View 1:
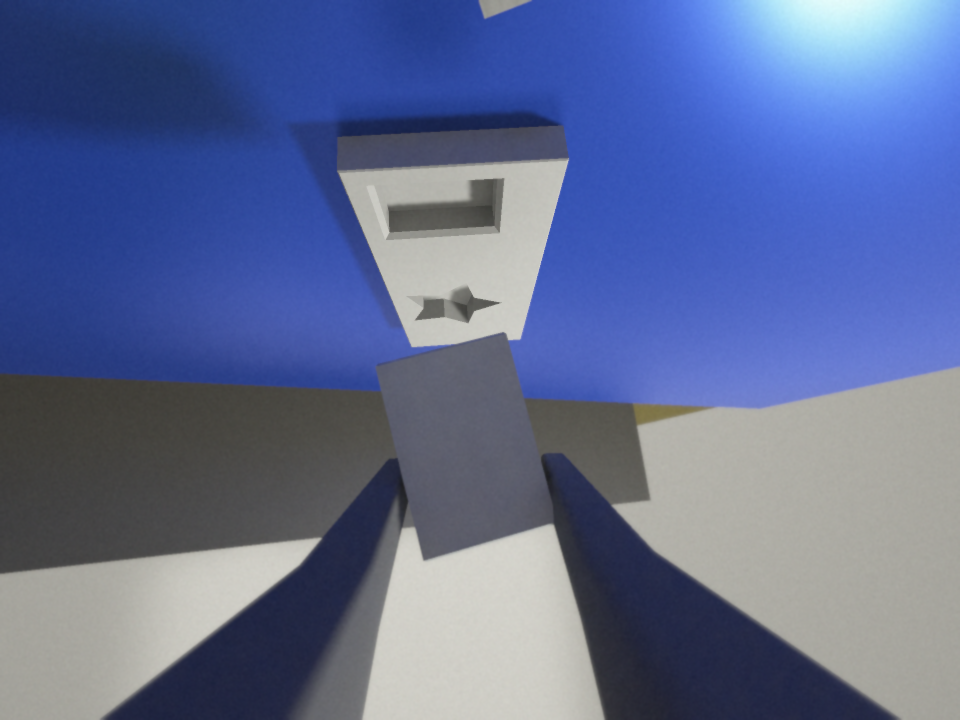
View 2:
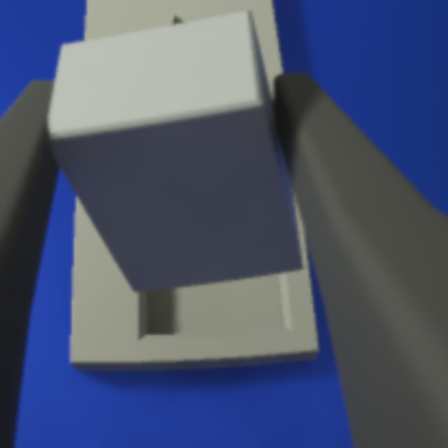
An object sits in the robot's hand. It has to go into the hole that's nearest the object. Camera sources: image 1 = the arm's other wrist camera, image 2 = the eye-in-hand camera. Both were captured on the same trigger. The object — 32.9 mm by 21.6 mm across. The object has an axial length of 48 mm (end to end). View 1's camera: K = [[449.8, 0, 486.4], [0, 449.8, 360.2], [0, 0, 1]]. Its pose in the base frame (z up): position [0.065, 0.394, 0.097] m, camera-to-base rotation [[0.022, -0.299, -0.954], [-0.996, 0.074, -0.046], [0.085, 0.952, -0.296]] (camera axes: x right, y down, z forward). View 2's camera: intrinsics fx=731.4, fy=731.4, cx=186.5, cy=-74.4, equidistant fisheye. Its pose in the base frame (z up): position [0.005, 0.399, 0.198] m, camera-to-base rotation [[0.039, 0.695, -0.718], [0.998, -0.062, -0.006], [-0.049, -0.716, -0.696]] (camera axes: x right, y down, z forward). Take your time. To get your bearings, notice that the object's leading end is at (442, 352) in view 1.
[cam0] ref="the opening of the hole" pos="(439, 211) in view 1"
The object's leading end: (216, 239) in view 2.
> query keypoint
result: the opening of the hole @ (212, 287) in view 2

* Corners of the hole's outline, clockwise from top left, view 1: (373, 189), (498, 182), (494, 230), (389, 237)
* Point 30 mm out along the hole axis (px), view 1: (445, 300)
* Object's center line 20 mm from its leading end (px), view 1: (461, 424)
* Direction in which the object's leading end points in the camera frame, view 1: [-0.26, -0.96, 0.07]
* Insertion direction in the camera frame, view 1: [-0.08, -0.95, 0.30]
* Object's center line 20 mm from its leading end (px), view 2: (193, 180)
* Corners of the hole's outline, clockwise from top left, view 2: (144, 249), (276, 241), (284, 325), (145, 333)
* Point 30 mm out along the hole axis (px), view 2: (210, 248)
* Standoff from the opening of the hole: 47 mm
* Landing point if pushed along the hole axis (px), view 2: (218, 303)
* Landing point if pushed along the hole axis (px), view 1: (433, 203)
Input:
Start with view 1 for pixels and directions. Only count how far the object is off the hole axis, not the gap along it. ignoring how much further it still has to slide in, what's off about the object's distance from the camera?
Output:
it's too close
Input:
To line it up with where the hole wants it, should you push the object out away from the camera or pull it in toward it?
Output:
Push out
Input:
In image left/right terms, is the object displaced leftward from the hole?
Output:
Yes
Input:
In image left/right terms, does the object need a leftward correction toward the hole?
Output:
No
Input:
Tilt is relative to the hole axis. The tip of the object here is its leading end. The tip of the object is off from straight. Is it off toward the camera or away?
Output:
toward
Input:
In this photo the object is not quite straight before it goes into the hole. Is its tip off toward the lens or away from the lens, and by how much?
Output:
Toward the lens, 12°
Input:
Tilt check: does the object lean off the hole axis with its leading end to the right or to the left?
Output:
Left
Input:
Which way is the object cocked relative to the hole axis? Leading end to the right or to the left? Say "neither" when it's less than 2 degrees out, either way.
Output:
Left
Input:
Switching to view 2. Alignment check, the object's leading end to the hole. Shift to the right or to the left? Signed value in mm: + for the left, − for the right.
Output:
1
